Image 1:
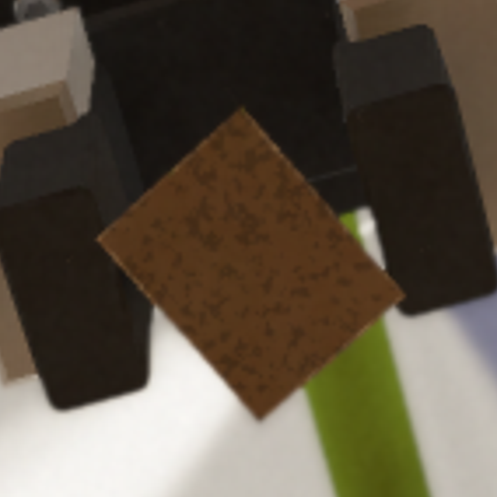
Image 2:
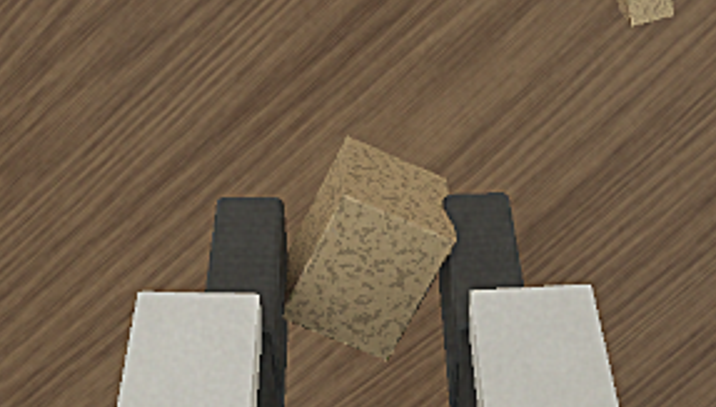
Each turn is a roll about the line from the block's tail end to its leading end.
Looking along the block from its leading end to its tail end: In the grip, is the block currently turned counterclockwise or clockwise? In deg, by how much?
Counterclockwise, 26°
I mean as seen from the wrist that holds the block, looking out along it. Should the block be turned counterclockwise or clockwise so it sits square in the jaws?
Counterclockwise
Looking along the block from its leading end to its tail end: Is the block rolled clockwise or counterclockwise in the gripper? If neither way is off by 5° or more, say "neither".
Counterclockwise
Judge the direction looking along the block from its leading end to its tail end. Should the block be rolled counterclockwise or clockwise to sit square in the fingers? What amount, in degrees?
Clockwise, 26°
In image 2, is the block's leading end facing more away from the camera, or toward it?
Away
